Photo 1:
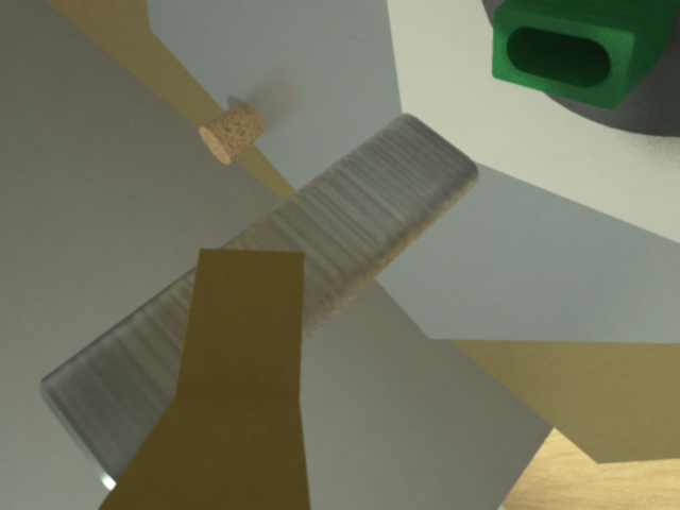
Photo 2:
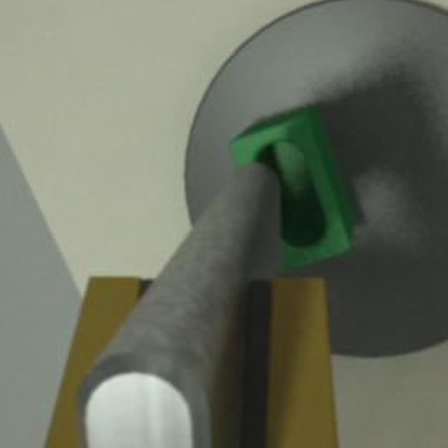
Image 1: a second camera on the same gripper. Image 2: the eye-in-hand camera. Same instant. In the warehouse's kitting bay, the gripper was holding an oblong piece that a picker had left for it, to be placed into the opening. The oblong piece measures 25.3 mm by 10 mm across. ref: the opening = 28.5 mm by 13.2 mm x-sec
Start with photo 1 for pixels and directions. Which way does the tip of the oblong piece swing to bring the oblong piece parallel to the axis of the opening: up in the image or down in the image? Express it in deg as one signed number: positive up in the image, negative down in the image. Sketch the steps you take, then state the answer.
Tip at (438, 148)
50 mm back along its center line: (280, 278)
If it were straight, that would be at (287, 292)
The difference has a component of 14.4 px up in the image
At about 5.01 px/mm, that's 14.4 / 5.01 = 2.9 mm
Its rear end leans asin(2.9 / 50) = 3° that way, so its tip points down in the image
=> 3

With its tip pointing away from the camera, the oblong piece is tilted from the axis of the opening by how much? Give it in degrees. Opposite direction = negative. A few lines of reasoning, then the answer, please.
Tip at (438, 148)
50 mm back along its center line: (280, 278)
If it were straight, that would be at (287, 292)
The difference has a component of 3.6 px toward the camera
At about 1.05 px/mm, that's 3.6 / 1.05 = 3.4 mm
Its rear end leans asin(3.4 / 50) = 4° that way, so its tip points away from the camera
=> 4

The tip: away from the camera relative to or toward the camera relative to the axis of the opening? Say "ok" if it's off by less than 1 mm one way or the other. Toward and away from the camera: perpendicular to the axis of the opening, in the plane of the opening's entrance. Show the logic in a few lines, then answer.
Photo 1: tip at (438, 148), opening at (552, 59)
Photo 2: tip at (255, 225), opening at (290, 197)
Let g be the gap along the axis, d the offset away from photo 1's camera, and s the offset downward in photo 1
s ≈ -3.8 mm
In photo 1 it looks 29.1 mm out along the axis: 0.64 g + 0.77 d + 0.02 s = 29.1
In photo 2 it looks -3.4 mm across the axis (right is positive): -0.98 d + 0.21 s = -3.4
Solving: g = 42.4 mm, d = 2.7 mm
=> away

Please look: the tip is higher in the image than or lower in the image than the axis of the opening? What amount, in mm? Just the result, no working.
higher, 3.8 mm

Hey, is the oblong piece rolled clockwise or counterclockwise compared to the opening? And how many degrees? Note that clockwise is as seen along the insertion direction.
clockwise, 19°

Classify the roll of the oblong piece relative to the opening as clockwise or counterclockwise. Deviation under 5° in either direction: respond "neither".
clockwise

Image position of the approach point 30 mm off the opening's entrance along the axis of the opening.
(486, 124)

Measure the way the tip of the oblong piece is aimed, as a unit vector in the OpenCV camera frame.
[0.70, -0.60, 0.39]

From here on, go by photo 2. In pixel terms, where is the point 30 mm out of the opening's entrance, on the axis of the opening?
(272, 229)

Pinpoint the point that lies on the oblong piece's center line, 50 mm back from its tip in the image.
(221, 313)

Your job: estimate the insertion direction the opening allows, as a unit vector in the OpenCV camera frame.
[0.06, -0.32, 0.94]

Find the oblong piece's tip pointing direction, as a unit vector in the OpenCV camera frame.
[-0.02, -0.29, 0.96]

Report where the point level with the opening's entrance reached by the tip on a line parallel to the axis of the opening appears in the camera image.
(284, 180)

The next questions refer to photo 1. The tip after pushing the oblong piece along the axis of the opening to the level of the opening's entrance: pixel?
(536, 55)
